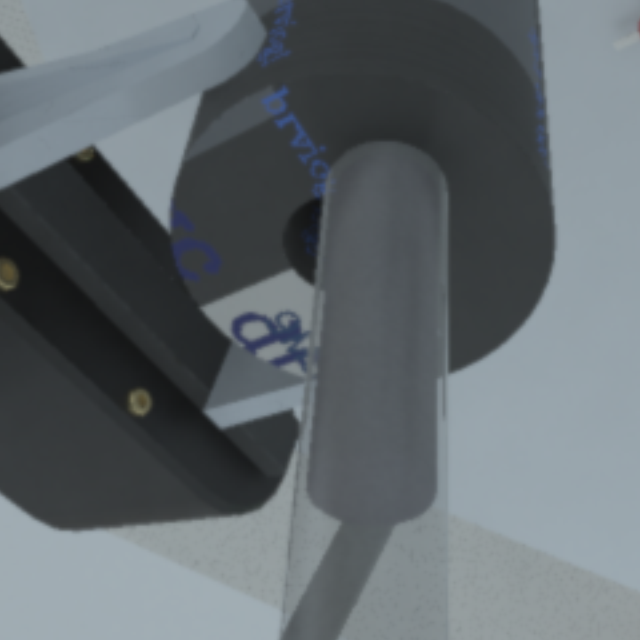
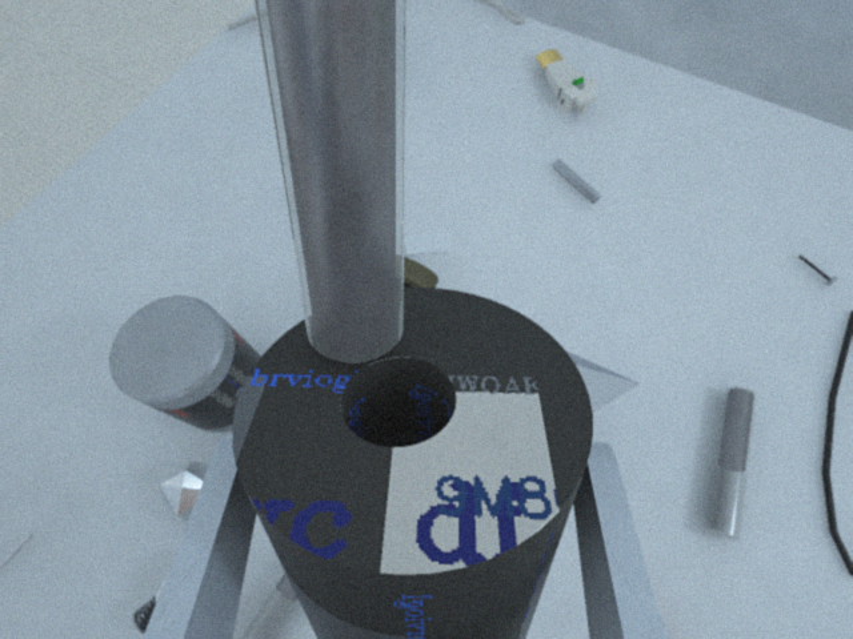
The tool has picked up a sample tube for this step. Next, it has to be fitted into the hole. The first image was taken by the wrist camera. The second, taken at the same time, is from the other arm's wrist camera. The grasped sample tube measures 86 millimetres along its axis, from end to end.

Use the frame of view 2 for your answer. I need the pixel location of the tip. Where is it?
(355, 332)
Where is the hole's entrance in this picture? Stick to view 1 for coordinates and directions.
(345, 247)
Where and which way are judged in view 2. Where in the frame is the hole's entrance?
(398, 398)
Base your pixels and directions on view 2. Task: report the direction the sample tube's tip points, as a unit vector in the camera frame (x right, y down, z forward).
[-0.04, 0.75, 0.66]
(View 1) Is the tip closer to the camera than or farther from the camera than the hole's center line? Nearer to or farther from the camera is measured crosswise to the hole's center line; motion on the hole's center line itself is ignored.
Closer
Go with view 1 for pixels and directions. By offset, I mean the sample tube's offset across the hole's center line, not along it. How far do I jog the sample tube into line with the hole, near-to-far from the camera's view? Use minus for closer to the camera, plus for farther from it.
+13 mm
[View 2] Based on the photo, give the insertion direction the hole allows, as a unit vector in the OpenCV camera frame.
[0.02, 0.76, 0.65]
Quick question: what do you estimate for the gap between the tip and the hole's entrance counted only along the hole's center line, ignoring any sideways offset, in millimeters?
4
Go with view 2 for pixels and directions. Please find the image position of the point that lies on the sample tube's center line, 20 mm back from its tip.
(348, 230)
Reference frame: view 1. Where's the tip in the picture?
(386, 189)
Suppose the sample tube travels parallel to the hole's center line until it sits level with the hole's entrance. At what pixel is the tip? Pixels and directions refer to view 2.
(358, 347)
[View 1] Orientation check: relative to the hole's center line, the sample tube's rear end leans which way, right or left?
Right
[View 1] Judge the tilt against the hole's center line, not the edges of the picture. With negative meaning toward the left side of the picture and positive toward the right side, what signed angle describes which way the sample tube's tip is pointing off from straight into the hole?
-2°
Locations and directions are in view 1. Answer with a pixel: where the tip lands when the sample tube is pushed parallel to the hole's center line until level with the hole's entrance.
(387, 172)
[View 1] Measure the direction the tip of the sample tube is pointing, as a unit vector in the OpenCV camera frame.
[0.04, -0.83, 0.56]
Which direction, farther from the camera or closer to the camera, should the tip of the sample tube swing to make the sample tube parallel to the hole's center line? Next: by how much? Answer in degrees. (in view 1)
3° farther
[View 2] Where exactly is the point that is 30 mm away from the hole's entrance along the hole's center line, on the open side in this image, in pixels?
(385, 231)
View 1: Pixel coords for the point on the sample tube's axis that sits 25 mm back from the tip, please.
(379, 327)
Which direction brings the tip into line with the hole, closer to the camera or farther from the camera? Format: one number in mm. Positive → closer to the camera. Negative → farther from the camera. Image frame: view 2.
13
